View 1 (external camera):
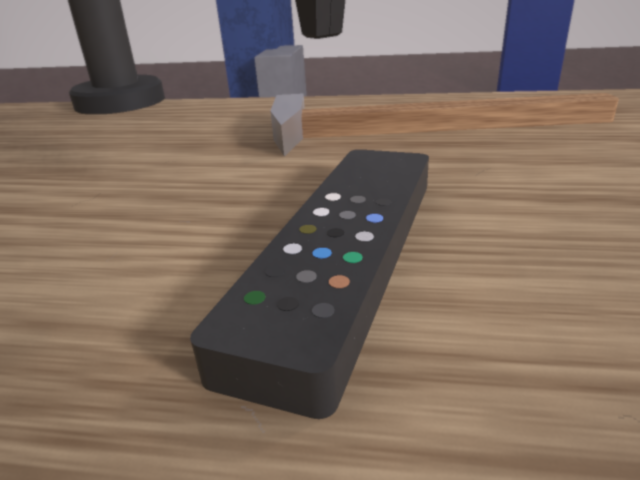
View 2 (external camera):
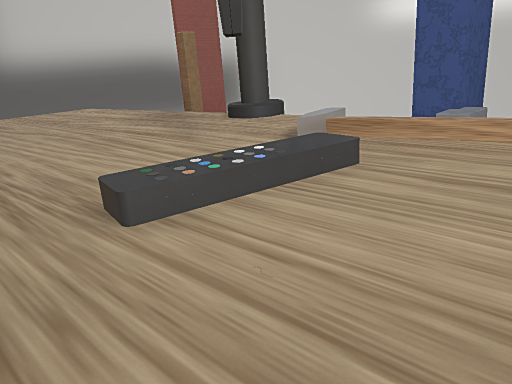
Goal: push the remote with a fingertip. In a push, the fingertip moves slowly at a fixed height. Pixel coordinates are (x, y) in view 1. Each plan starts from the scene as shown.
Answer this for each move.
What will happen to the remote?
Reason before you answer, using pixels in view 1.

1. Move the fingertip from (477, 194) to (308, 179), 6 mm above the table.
Center of mass: (345, 238)
Looking along the push, its line passes 64 mm right of the center of mass.
Pushing on the right turns it counterclockwise.
Answer: It slides, and turns counterclockwise by about 35° (seen from above).

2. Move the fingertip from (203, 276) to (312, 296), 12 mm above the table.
Center of mass: (345, 238)
Looking along the push, its line passes 46 mm right of the center of mass.
Pushing on the right turns it counterclockwise.
Answer: It slides, and turns counterclockwise by about 20° (seen from above).

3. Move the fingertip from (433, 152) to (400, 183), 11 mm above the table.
Center of mass: (345, 238)
Looking along the push, its line passes 1 mm left of the center of mass.
That leaves almost no lever to turn it.
Answer: It slides along with almost no turn.
